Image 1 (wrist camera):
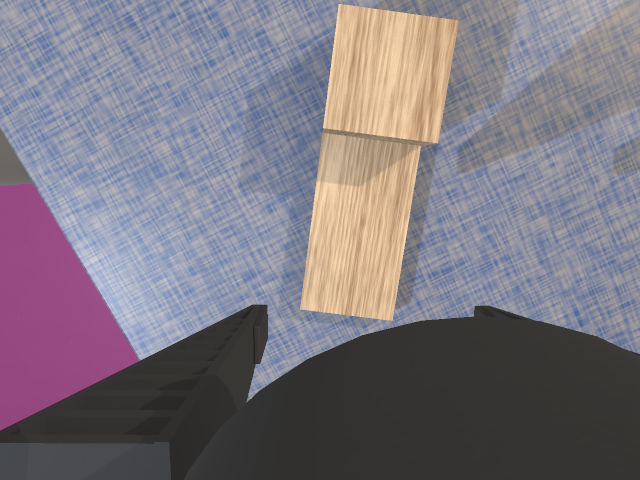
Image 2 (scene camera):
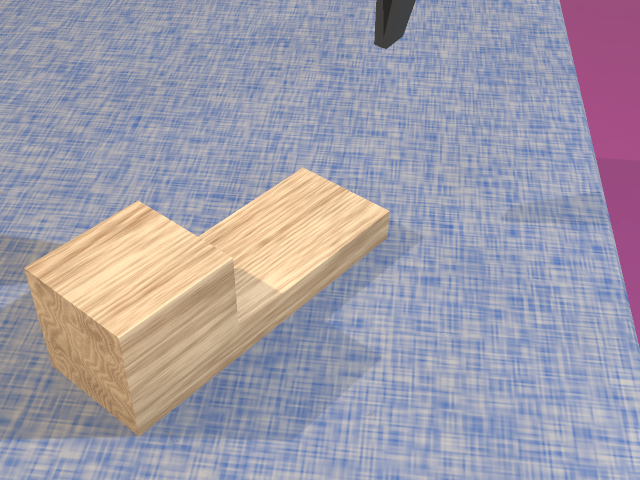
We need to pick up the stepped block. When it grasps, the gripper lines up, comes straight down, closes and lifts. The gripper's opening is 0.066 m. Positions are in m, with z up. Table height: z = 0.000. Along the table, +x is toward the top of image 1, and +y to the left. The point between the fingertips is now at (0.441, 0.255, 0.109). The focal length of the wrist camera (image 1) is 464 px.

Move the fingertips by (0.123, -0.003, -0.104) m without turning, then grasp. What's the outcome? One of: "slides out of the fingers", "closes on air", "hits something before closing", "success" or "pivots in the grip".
slides out of the fingers

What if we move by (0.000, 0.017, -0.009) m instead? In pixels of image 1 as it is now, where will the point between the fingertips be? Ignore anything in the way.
(318, 312)

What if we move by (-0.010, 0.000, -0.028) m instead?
(362, 321)

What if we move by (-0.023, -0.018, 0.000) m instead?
(423, 387)

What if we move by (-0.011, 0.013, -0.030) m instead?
(328, 322)

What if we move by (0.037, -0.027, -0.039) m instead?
(431, 197)

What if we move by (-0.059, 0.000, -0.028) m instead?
(360, 436)

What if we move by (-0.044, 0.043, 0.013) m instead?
(232, 471)
